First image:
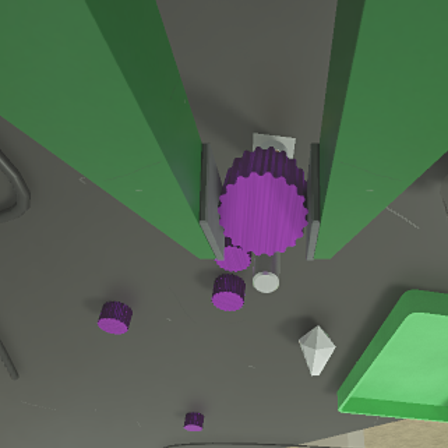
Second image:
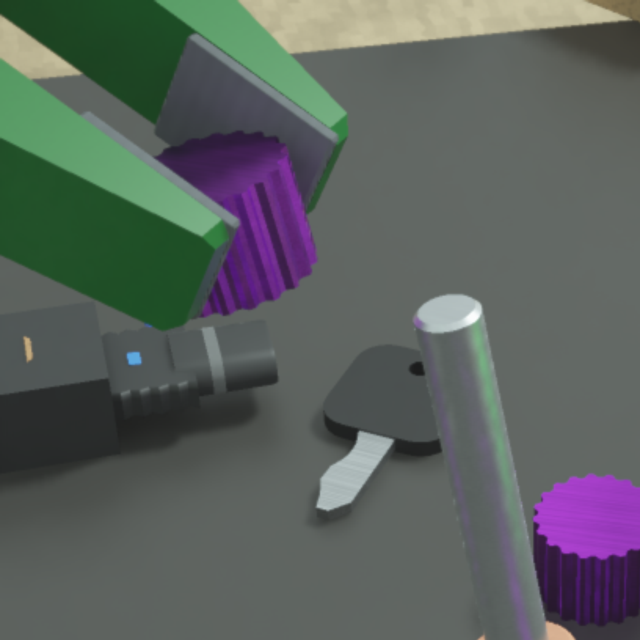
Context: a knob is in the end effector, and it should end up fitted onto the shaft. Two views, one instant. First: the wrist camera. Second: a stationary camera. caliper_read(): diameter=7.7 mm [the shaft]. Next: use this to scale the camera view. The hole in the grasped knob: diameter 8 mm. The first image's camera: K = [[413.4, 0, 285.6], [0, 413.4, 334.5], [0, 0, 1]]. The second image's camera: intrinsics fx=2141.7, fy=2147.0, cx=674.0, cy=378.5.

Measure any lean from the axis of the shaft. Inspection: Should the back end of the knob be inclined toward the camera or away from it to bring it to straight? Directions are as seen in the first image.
The back end should be inclined 2° away from the camera.
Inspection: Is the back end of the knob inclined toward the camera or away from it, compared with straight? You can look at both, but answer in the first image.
The back end is inclined 2° toward the camera.
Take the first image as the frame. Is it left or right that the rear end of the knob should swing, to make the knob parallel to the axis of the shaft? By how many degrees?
1° right
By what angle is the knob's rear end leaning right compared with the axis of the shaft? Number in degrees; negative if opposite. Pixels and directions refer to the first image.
-1
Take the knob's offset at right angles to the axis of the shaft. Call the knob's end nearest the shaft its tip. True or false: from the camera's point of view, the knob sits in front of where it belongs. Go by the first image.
True
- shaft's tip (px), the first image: [265, 283]
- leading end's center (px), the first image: [266, 188]
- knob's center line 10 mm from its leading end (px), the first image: [263, 208]
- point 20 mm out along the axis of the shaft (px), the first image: [262, 334]
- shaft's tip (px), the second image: [446, 309]
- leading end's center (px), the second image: [237, 274]
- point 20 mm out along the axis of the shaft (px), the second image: [411, 146]
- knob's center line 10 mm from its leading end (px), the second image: [213, 198]
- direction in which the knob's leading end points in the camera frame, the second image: [0.16, 0.83, 0.53]
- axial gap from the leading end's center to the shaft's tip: 1 mm
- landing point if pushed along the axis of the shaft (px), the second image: [238, 278]
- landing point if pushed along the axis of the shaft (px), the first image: [266, 187]
